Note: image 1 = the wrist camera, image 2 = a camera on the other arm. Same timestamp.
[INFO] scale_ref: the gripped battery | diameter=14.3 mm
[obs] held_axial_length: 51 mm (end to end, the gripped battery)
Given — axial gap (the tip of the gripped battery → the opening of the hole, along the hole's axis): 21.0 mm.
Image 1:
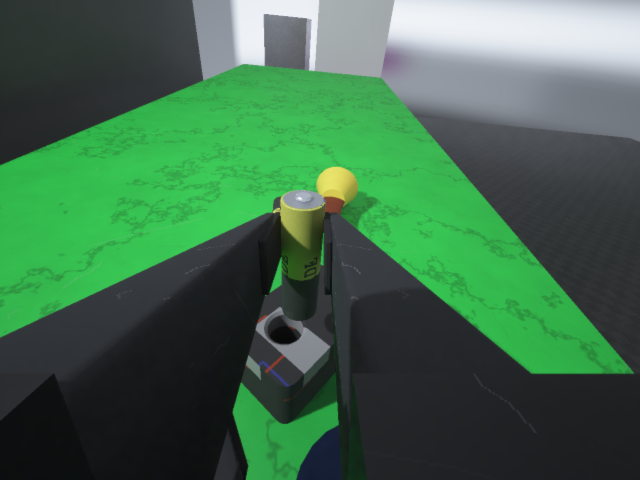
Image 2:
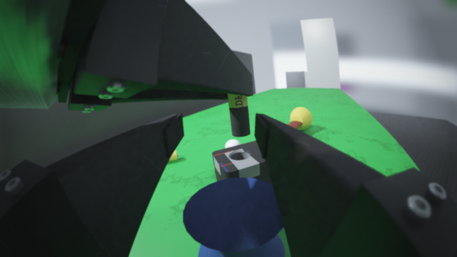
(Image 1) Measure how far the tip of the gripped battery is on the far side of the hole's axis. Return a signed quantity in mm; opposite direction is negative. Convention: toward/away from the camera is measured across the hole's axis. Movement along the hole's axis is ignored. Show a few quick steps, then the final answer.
Image 1: tip at (299, 307), hole at (285, 326)
Image 2: tip at (241, 134), hole at (240, 154)
Let g be the gap along the axis, d the offset away from image 1's camera, and s the offset to the right in image 1
s ≈ 5.8 mm
In image 1 it looks 7.5 mm out along the axis: 0.6 g + 0.8 d - 0.03 s = 7.5
In image 2 it looks 15.3 mm out along the axis: 0.9 g + 0.4 d - 0.19 s = 15.3
Solving: g = 20.9 mm, d = -6.1 mm
Answer: -6.1
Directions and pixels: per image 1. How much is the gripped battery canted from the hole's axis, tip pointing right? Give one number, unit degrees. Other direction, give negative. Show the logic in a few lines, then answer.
Tip at (299, 307)
50 mm back along its center line: (303, 198)
If it were straight, that would be at (305, 201)
The difference has a component of 2.5 px left
At about 3.19 px/mm, that's 2.5 / 3.19 = 0.8 mm
Its upper end leans asin(0.8 / 50) = 1° that way, so its tip points right
Answer: 1
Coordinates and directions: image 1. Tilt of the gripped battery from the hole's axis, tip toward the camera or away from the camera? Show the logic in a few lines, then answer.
If it were straight, the gripped battery would be seen about 40° from end-on
It's seen about 42° from end-on
Its upper end leans 42 - 40 = 2° away from the camera, so its tip points toward the camera
Answer: Toward
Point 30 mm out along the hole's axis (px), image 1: (286, 281)
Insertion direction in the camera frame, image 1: [-0.08, 0.80, 0.59]
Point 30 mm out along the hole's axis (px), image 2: (236, 120)
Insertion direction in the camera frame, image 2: [0.12, 0.95, 0.29]
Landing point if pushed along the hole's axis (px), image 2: (243, 158)
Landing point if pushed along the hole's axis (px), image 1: (297, 338)
